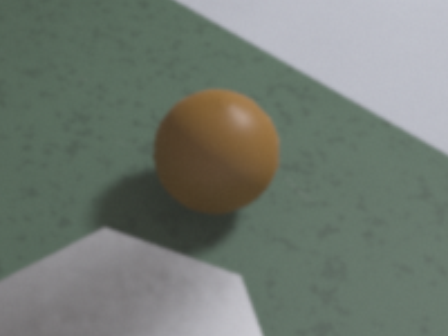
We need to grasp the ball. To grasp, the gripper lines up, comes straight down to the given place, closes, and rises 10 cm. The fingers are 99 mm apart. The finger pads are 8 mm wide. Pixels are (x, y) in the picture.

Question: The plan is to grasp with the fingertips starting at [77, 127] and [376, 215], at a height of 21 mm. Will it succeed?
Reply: Yes.
